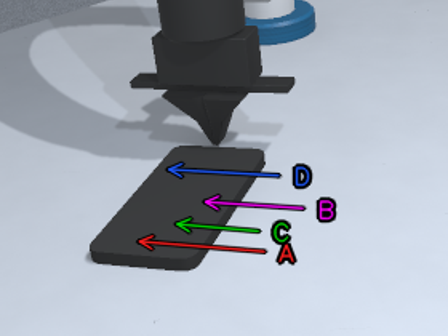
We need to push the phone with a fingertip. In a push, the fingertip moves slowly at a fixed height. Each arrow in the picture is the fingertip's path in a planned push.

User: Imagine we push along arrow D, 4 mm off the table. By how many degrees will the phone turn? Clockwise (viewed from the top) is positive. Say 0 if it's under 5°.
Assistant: -40
